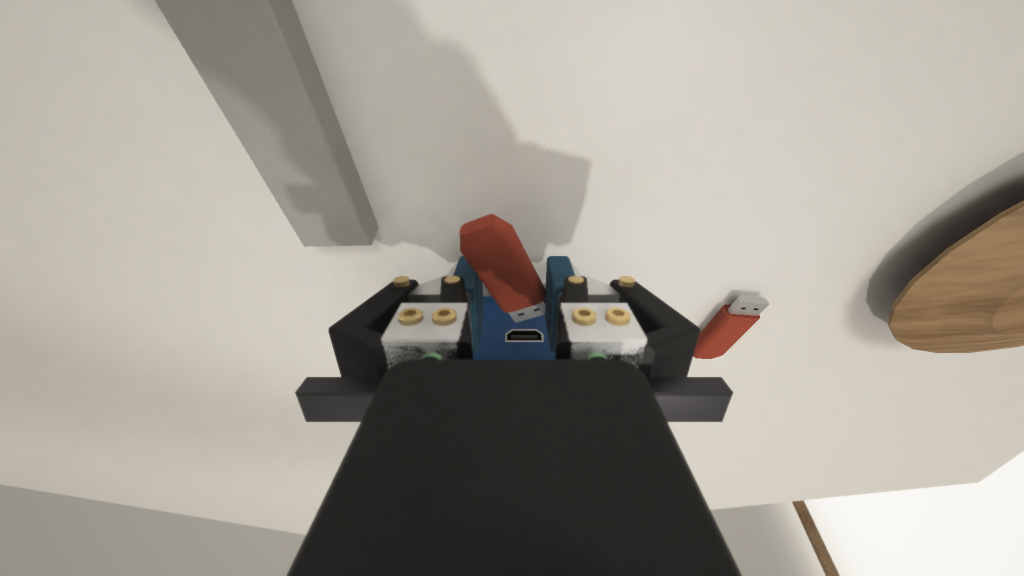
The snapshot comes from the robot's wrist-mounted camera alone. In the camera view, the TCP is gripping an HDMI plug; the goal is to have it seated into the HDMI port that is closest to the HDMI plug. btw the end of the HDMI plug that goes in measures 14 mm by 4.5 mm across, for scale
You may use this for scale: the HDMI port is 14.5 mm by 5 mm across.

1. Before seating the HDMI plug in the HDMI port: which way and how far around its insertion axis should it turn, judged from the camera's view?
clockwise 3°

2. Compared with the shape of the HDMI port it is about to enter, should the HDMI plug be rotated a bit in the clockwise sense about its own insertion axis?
Yes

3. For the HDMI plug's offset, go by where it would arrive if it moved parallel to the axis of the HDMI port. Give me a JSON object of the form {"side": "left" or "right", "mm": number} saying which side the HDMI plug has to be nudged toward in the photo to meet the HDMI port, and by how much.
{"side": "left", "mm": 2.7}

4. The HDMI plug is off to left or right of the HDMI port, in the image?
Right

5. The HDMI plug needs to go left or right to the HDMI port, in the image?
Left

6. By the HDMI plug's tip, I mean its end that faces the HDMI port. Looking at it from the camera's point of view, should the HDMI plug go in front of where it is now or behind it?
behind

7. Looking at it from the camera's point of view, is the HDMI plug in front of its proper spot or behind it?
front

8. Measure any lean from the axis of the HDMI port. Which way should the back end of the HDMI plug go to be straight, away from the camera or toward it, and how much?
Away from the camera, 3 degrees.

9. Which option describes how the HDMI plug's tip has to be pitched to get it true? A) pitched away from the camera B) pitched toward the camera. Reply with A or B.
B

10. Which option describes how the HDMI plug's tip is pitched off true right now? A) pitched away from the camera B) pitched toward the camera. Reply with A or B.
A

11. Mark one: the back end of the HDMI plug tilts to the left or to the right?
left

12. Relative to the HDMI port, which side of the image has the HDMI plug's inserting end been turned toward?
Right

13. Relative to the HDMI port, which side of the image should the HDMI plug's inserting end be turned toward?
Left
